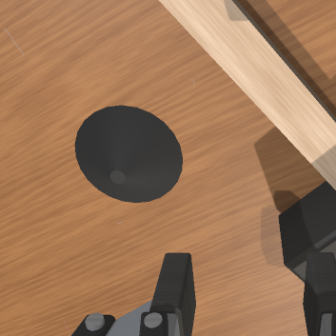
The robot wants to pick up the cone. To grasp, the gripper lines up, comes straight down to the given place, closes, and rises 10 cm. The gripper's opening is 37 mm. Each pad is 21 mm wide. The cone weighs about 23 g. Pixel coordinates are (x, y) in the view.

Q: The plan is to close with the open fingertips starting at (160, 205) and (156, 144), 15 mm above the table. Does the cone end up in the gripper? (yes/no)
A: no
